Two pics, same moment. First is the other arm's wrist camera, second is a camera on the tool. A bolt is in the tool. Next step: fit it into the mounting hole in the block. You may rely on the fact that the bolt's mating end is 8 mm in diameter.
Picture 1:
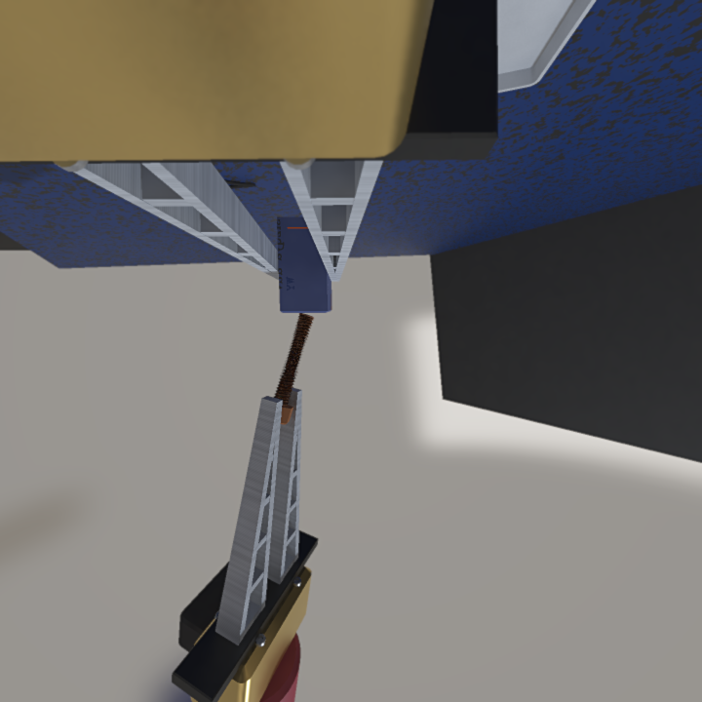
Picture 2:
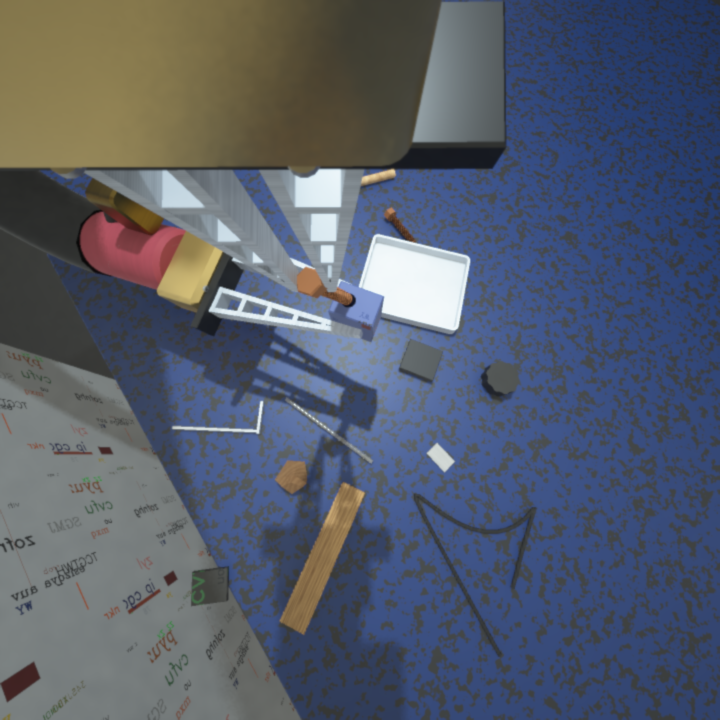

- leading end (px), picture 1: x=306, y=315
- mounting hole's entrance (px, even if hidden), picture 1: x=306, y=312
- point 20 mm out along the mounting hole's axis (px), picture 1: x=307, y=352
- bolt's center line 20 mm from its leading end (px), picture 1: x=294, y=354
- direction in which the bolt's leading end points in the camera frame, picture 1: [0.28, -0.96, 0.07]
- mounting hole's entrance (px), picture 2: x=348, y=300
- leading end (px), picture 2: x=346, y=298
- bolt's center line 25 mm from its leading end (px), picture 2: x=330, y=291
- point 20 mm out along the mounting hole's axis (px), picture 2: x=346, y=288
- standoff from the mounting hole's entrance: 1.4 mm
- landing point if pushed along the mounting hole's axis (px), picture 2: x=346, y=299
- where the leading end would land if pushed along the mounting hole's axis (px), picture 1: x=306, y=312
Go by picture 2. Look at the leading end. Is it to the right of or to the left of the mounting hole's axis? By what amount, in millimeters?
1.2 mm left
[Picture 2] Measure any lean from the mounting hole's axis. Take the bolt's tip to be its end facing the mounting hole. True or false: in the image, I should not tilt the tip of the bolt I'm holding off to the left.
False
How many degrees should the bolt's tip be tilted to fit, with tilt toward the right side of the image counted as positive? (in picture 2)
-18.3°
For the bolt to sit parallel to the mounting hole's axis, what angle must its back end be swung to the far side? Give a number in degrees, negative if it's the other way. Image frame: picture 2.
8.5
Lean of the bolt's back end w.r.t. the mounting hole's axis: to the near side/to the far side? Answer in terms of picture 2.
near side
